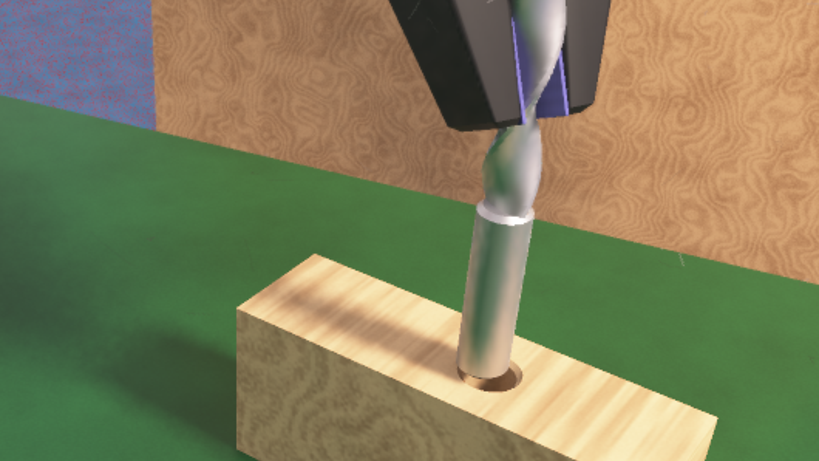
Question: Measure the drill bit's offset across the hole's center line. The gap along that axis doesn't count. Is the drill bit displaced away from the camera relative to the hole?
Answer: No
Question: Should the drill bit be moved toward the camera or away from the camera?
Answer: away from the camera
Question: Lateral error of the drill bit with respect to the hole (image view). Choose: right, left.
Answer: Left
